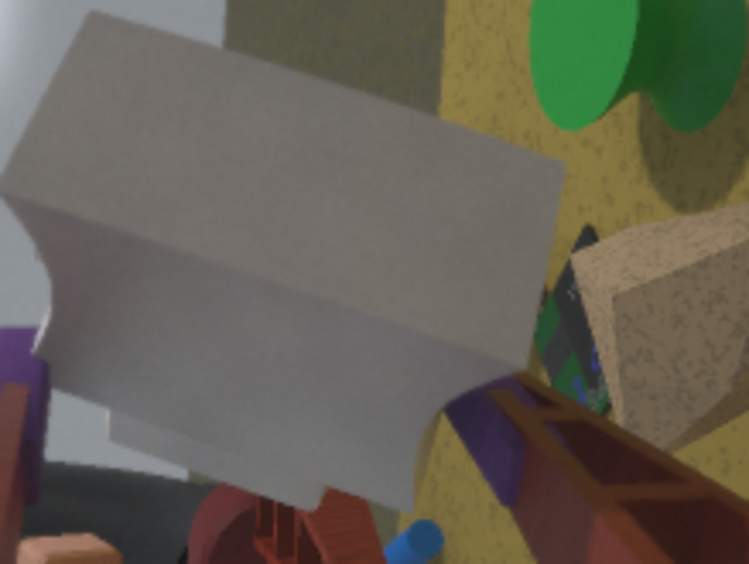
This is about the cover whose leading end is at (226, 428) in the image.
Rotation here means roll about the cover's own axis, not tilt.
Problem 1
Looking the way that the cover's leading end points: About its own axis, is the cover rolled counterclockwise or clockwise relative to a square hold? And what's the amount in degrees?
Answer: clockwise, 20°
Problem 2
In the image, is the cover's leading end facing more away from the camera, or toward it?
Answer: away
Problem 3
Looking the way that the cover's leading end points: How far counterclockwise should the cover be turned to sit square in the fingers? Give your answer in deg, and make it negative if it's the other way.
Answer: 20
